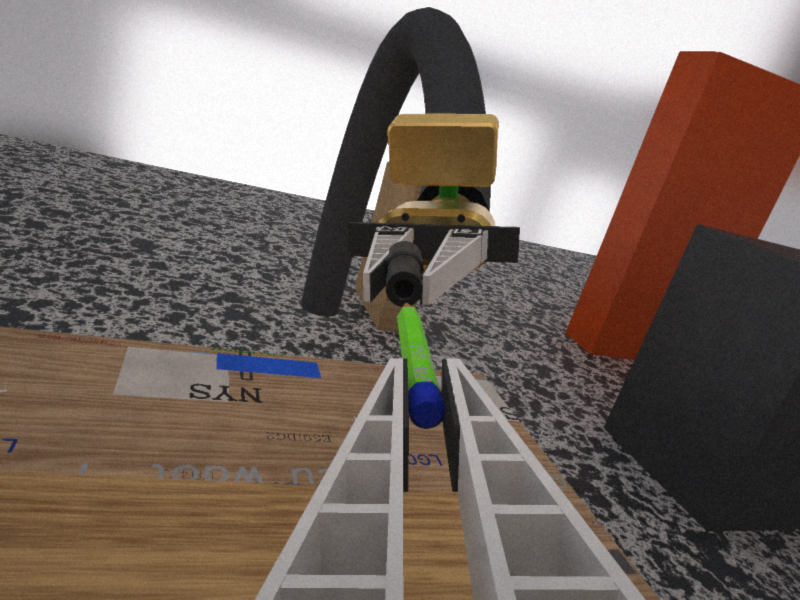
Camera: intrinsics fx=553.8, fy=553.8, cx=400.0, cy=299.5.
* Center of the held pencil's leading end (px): (405, 303)
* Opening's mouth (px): (404, 289)
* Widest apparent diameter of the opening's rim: 20 px
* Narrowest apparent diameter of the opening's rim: 19 px
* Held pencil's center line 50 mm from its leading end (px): (415, 350)
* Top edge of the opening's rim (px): (404, 279)
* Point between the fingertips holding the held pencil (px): (424, 384)
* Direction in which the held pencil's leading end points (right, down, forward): [-0.04, -0.24, 0.97]
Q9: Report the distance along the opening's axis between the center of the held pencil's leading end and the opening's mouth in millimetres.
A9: Unclear when looking along the axis: probably 23 to 46 mm. A side view would help.
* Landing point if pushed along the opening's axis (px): (405, 285)
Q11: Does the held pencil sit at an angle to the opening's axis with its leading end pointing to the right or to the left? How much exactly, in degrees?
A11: Left, 2°
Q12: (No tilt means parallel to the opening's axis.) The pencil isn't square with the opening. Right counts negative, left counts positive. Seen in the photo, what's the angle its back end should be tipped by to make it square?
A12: 2°
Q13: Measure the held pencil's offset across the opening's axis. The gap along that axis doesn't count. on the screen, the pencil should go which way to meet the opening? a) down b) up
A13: a
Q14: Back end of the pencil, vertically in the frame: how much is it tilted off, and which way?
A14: 2°, up
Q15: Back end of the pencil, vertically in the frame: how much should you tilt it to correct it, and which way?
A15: 2°, down
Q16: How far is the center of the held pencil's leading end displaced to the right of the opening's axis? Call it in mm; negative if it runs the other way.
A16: 0.5
